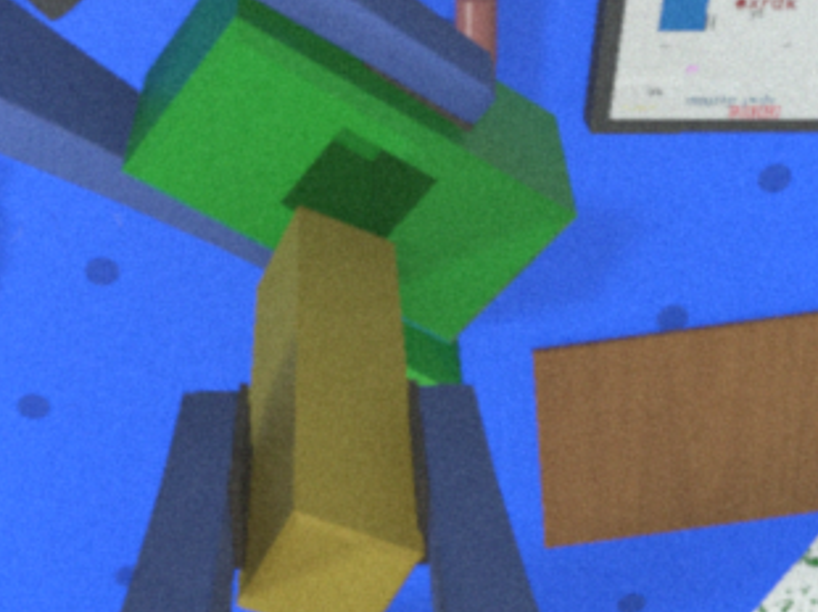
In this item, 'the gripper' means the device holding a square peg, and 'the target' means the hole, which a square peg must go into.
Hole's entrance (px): (358, 191)

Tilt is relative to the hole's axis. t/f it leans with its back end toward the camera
true

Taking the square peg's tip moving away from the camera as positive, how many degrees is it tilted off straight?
6°
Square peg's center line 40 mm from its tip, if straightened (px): (314, 545)
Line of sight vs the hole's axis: 37 degrees
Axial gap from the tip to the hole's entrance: 1.7 mm

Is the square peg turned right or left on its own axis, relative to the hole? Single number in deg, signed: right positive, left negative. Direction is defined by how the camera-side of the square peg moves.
-9

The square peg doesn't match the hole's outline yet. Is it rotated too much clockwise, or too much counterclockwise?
It's rotated too much counterclockwise.
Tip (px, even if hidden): (324, 261)
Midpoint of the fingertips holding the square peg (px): (329, 419)
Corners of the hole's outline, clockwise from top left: (343, 125), (438, 180), (372, 253), (278, 203)

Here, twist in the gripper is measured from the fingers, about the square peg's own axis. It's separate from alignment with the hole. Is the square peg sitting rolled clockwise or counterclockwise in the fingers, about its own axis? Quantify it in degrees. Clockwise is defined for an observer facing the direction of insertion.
Clockwise, 27 degrees
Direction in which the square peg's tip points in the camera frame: [-0.01, -0.45, 0.89]
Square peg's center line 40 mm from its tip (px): (328, 513)

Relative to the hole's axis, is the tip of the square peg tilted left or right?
Left

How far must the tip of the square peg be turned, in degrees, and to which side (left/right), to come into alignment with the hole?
2 degrees, right

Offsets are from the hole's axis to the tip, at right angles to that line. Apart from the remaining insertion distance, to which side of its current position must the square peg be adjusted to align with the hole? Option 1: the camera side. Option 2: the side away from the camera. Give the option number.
1
